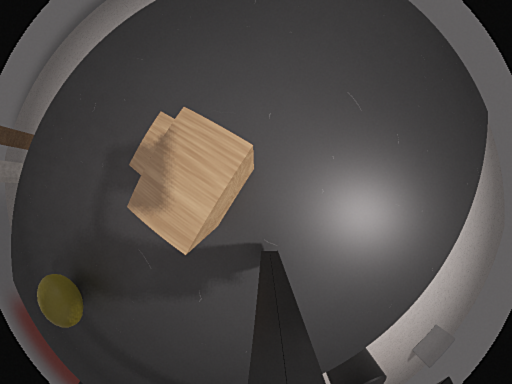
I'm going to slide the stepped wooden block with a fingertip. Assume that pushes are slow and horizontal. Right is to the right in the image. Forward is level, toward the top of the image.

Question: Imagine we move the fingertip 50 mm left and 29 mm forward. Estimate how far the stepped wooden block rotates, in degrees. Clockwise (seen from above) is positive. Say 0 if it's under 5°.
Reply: 26

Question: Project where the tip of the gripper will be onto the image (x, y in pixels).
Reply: (195, 217)
